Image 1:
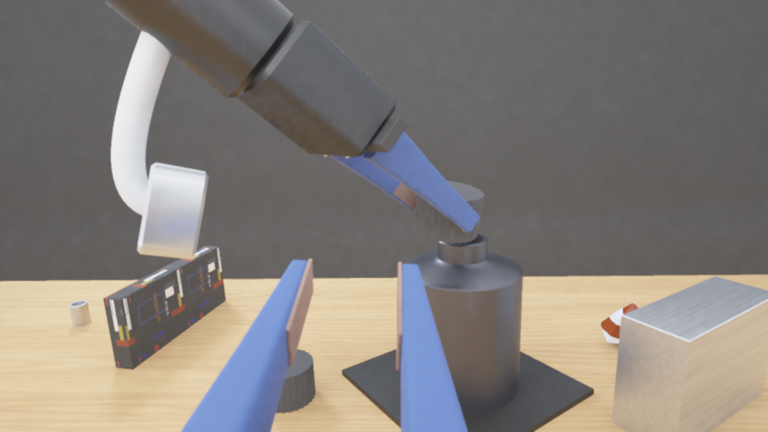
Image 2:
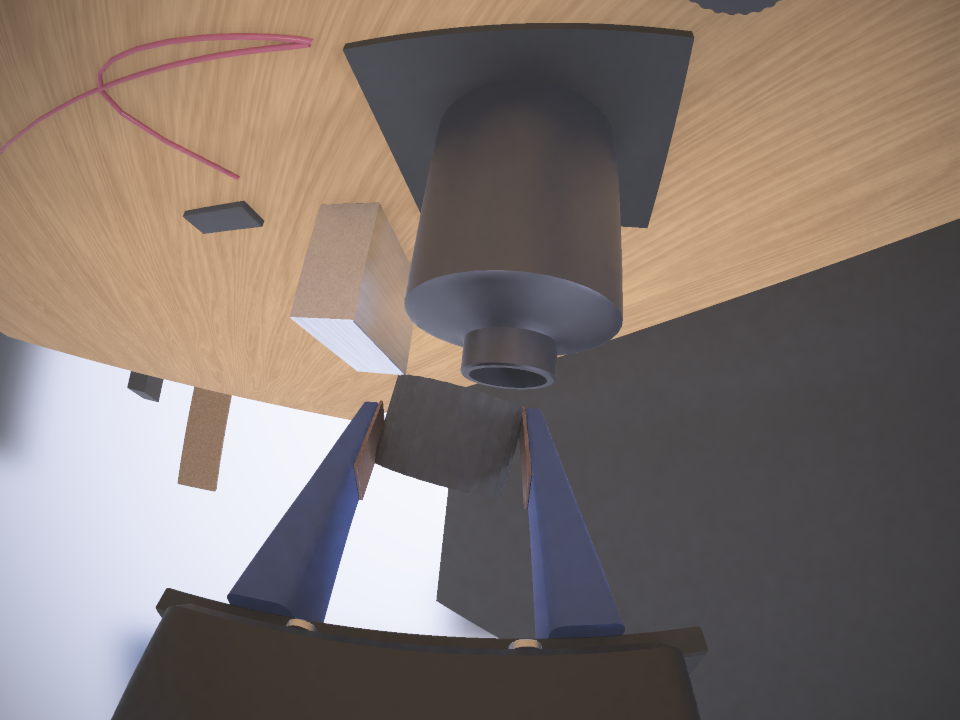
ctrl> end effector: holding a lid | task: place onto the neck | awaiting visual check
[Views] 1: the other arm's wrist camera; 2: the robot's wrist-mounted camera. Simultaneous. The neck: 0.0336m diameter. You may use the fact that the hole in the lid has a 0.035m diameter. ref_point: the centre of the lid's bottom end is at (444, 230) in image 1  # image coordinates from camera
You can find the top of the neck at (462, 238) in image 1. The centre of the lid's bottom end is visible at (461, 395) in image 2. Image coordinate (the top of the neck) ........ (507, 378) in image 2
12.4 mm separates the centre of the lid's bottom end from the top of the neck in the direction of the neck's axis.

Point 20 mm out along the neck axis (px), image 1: (462, 209)
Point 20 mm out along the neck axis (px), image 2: (502, 435)
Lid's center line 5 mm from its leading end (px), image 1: (446, 222)

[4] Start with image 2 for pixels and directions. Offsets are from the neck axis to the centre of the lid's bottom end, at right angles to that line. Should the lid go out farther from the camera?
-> Yes

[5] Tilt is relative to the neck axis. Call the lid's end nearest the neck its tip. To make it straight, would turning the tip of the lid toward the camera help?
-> No

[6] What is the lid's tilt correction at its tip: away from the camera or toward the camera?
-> The tip needs 4° away from the camera.
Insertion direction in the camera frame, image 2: [0.10, -0.96, 0.28]

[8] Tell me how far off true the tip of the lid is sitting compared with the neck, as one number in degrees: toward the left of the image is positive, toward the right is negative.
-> -9°

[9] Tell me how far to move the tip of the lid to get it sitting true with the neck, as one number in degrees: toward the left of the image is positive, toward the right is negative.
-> 9°
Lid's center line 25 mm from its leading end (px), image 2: (438, 476)
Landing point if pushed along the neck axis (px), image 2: (465, 355)
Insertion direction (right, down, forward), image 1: [0.03, 0.97, 0.24]
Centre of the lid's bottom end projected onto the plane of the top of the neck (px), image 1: (445, 249)

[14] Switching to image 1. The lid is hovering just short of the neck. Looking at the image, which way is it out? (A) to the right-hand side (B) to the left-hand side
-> B

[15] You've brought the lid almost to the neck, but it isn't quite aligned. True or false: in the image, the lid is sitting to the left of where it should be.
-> True

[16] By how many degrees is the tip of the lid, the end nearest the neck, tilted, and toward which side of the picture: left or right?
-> 9° to the left
